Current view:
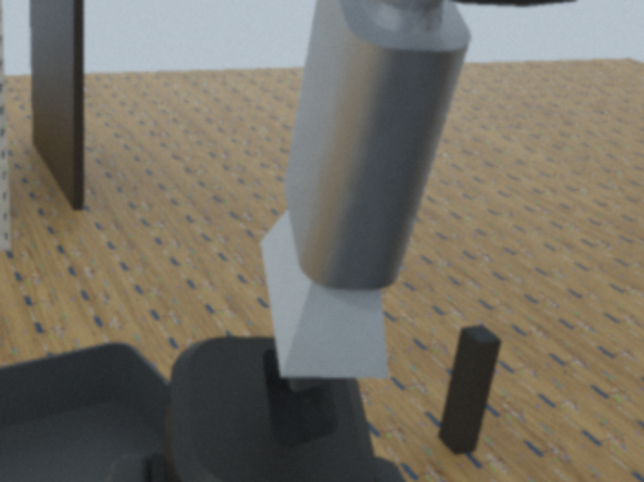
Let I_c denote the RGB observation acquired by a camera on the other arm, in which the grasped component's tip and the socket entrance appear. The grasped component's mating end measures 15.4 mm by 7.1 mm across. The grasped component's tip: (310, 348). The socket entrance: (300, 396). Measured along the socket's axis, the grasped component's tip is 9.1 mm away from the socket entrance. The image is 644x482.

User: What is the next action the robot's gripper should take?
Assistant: It's lined up and straight, so push it straight in.
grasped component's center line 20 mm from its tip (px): (338, 225)
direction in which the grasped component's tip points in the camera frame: [-0.07, 0.73, 0.68]
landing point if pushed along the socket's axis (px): (298, 395)
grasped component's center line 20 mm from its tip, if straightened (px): (338, 225)
